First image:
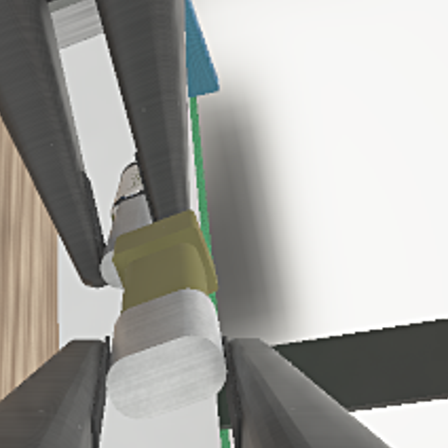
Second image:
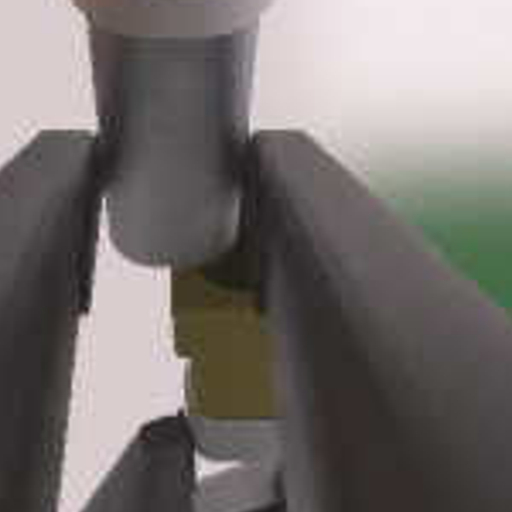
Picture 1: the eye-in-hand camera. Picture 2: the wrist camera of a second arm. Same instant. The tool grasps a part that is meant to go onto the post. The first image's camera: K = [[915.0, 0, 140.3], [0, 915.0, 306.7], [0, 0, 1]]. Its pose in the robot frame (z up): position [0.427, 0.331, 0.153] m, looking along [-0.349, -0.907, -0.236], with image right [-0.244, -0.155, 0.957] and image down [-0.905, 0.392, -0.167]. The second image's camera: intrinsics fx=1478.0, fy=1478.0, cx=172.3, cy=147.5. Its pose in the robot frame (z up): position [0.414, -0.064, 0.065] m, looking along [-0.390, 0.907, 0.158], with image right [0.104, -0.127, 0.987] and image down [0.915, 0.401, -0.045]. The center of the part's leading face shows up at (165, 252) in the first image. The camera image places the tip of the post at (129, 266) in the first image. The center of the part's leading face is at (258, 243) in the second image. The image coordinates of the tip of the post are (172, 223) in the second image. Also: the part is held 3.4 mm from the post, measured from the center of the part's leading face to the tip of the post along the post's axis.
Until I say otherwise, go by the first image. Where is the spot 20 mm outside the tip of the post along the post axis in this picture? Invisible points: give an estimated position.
(125, 290)
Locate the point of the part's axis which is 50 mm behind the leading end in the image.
(165, 313)
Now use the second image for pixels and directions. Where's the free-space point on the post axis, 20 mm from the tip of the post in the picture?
(172, 279)
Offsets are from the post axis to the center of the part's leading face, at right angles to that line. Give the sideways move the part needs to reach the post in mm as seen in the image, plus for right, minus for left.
-10.8 mm
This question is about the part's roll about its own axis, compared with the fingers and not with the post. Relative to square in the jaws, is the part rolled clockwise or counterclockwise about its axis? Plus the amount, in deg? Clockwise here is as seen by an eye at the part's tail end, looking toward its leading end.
Counterclockwise, 20°
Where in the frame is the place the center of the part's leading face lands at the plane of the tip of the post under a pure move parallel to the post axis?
(260, 233)
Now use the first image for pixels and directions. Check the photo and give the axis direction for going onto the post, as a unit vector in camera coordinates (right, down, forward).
[0.04, -0.34, 0.94]
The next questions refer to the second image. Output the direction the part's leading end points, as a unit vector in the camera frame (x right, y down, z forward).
[-0.03, -0.44, -0.90]
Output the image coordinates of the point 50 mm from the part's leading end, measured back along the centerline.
(250, 366)
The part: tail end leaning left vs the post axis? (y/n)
No
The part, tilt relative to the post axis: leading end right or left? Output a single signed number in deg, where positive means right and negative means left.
-2
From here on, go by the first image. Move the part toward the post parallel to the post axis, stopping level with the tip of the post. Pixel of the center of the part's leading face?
(165, 249)
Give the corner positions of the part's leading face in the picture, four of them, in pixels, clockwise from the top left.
(114, 236), (193, 207), (215, 268), (138, 296)
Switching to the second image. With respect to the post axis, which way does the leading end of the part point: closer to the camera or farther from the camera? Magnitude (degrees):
Farther, 1°
